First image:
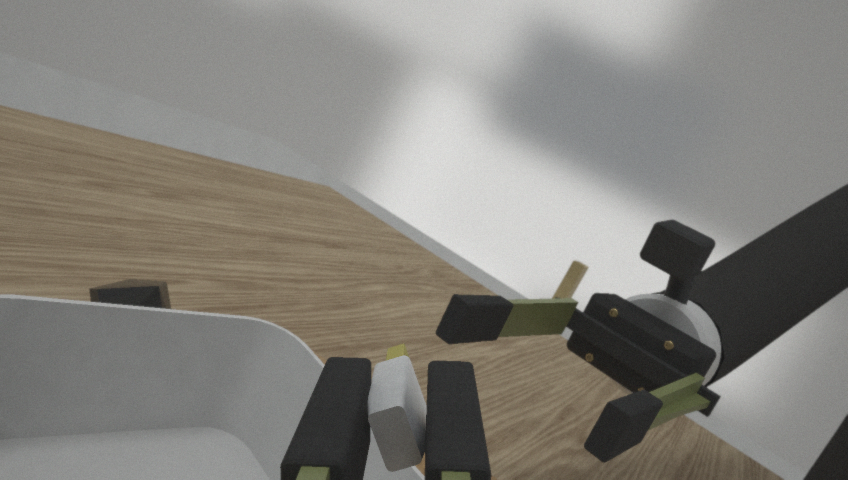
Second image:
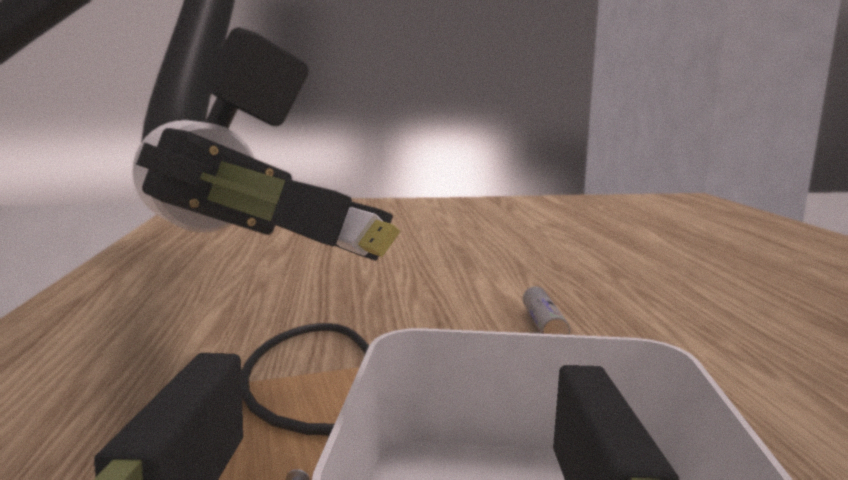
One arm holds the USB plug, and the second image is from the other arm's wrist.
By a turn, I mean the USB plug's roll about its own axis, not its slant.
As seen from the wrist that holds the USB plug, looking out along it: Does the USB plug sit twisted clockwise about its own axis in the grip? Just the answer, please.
No
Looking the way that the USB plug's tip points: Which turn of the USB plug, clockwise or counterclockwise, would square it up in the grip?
Clockwise
